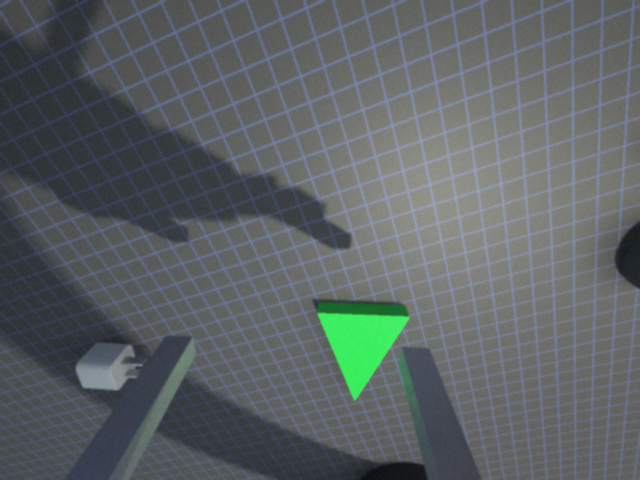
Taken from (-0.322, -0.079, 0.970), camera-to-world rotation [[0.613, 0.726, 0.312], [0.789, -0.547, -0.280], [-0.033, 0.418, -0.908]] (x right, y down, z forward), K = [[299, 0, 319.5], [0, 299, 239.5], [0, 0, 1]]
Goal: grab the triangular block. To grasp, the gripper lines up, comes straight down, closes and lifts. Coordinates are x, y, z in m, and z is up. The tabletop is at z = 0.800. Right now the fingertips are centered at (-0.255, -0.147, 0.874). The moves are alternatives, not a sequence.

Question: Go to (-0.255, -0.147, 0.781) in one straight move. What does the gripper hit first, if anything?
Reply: The table

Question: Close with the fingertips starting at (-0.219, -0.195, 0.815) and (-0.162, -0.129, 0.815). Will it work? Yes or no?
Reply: No

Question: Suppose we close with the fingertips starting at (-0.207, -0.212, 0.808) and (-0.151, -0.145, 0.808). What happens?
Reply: It's held firmly, and lifts cleanly.

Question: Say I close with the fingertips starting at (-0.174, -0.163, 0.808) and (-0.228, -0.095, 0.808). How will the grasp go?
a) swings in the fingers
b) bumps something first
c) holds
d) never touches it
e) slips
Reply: b

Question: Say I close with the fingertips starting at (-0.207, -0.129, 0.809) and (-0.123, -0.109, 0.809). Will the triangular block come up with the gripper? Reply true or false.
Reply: false

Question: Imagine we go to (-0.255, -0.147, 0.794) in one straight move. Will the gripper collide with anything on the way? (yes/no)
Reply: yes

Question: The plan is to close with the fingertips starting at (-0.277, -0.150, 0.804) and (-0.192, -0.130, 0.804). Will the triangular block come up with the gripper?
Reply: No.

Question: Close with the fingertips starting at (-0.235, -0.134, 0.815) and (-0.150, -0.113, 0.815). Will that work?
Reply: No.

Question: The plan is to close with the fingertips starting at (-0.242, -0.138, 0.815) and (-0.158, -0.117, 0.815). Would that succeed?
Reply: No.
